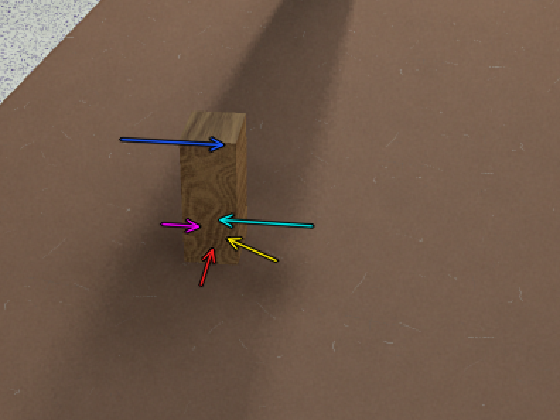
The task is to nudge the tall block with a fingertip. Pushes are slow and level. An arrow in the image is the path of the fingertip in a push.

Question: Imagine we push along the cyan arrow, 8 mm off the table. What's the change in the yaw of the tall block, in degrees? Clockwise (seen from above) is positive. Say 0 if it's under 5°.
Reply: -45
